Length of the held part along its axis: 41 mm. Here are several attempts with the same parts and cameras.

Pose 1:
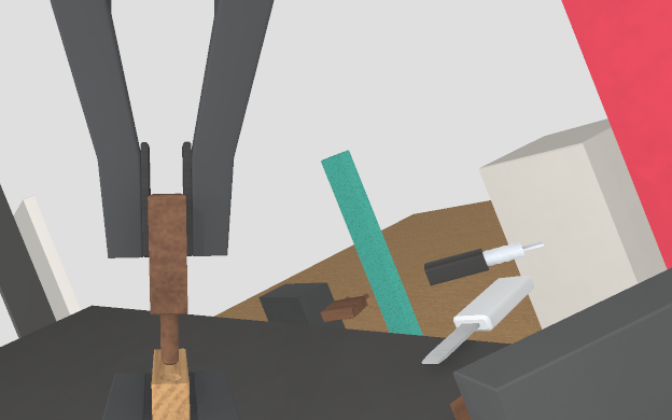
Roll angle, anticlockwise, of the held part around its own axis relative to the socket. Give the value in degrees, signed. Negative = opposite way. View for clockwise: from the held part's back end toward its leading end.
0
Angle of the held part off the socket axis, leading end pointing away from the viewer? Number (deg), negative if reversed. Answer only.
0
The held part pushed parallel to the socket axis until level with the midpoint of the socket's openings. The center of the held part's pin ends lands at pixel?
(170, 364)
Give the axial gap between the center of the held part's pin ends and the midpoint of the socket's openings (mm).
3 mm

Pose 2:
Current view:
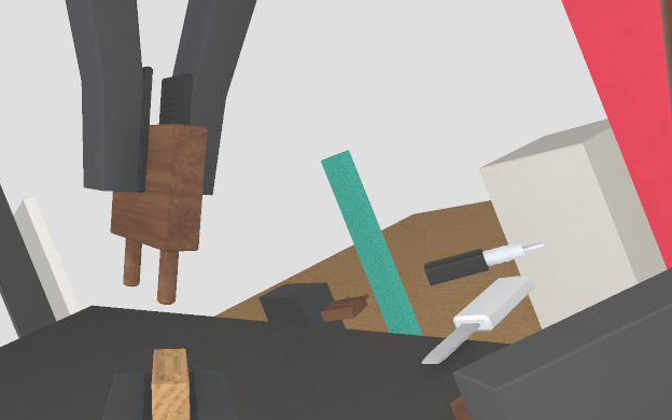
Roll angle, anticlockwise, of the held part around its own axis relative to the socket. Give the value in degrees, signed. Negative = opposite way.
29
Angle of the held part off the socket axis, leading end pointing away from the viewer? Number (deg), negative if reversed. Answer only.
2
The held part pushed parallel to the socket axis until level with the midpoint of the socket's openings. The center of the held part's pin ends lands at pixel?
(149, 373)
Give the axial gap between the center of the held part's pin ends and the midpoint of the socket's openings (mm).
20 mm

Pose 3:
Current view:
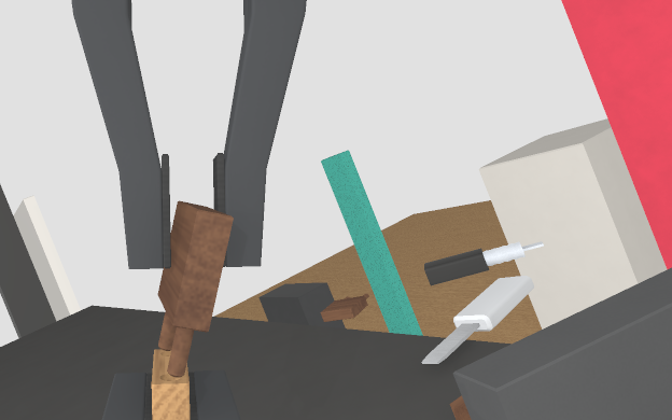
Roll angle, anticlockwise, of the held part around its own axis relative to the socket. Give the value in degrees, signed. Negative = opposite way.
8
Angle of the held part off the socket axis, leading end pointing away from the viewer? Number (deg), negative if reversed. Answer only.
1
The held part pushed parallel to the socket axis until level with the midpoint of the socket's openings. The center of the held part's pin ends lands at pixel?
(170, 364)
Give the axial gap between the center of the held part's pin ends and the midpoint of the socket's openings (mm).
1 mm

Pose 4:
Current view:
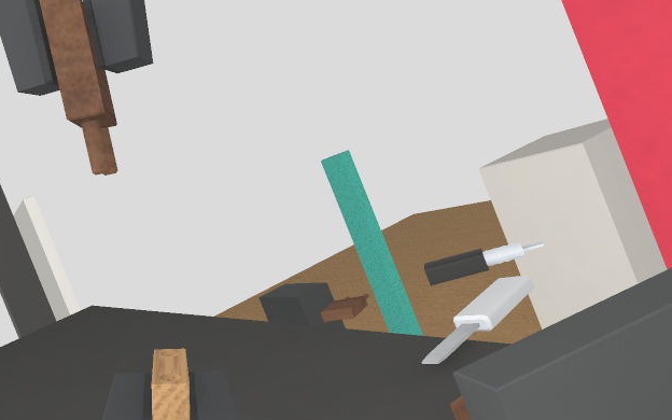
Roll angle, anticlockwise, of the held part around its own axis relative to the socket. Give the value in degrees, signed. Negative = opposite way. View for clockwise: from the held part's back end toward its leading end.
0
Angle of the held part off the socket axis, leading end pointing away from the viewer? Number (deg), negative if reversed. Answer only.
0
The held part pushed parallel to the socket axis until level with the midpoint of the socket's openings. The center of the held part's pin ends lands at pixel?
(111, 366)
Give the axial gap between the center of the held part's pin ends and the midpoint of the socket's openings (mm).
50 mm

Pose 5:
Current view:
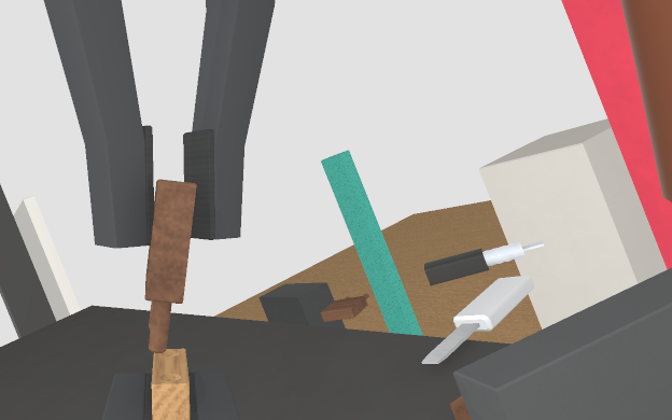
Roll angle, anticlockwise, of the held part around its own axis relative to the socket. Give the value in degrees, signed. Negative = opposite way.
2
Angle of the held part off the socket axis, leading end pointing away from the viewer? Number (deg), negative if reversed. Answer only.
0
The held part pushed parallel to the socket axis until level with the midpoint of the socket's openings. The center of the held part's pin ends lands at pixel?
(157, 367)
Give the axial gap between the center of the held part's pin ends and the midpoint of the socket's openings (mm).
7 mm
